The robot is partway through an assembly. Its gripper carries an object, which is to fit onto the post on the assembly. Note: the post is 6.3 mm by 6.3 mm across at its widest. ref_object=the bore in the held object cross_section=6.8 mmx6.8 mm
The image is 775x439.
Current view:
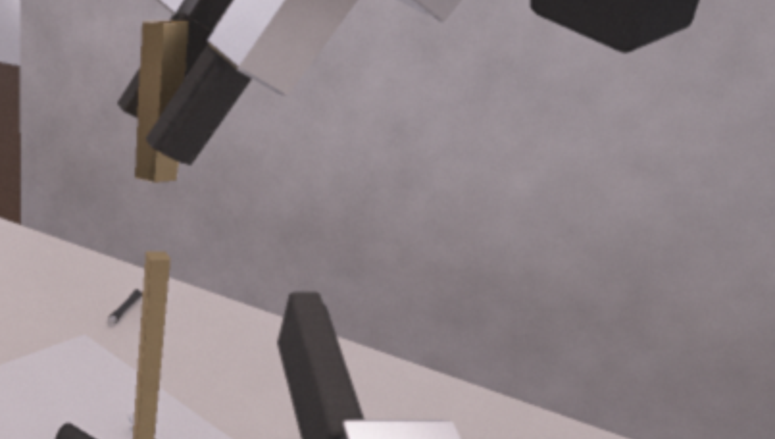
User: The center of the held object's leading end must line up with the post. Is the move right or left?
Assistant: Right
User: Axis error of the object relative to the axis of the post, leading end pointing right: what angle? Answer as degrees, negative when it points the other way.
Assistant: +1
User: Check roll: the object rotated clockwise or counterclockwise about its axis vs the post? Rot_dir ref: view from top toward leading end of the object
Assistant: Counterclockwise
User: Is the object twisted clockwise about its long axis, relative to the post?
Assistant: No
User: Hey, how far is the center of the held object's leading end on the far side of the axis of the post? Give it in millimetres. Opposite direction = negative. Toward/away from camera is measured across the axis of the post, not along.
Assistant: +6.4
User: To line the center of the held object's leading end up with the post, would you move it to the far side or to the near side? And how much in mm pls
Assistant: Near side, 6.4 mm
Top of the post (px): [158, 255]
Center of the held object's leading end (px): [156, 176]
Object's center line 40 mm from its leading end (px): [164, 35]
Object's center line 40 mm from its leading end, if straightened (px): [166, 36]
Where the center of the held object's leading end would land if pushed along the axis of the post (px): [151, 246]
